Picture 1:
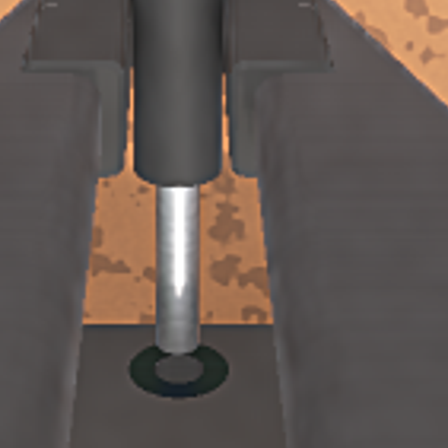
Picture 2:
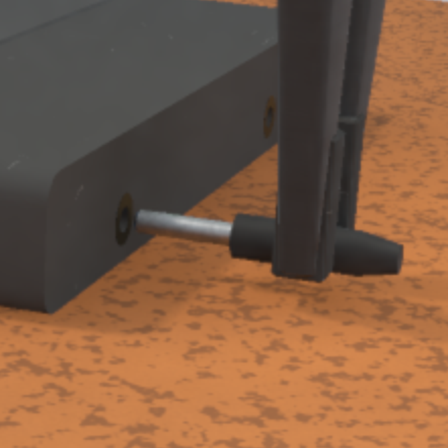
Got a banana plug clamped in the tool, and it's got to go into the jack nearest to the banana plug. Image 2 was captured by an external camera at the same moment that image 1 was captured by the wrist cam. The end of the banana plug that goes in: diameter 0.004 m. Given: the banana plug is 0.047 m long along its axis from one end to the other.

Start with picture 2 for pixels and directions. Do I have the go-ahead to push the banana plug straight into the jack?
Yes. It's lined up and straight, so guide it straight in.
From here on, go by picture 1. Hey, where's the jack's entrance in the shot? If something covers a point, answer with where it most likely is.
[178, 369]
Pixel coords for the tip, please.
[177, 347]
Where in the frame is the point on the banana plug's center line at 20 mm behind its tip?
[177, 147]
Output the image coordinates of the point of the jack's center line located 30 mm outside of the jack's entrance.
[178, 65]
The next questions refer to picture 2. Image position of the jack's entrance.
[124, 219]
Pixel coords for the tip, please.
[136, 220]
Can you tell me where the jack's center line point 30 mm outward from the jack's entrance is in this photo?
[290, 243]
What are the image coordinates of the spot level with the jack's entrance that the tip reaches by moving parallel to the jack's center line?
[124, 218]
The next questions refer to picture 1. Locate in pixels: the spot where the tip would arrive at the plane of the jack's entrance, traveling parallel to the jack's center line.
[177, 369]
